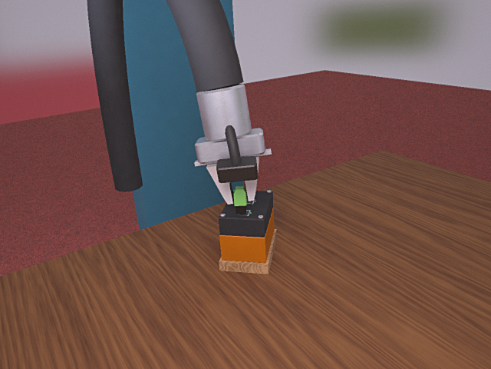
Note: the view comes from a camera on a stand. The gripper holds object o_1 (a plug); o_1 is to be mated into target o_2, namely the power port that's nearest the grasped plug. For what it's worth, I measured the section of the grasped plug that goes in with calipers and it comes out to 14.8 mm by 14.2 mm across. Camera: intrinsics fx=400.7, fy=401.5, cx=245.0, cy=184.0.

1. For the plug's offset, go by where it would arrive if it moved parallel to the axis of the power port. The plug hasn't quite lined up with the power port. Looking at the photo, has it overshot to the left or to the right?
It has overshot to the left.
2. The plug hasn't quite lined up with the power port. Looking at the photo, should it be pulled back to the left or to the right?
It should be pulled back to the right.
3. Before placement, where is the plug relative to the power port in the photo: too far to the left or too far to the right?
It's too far to the left.
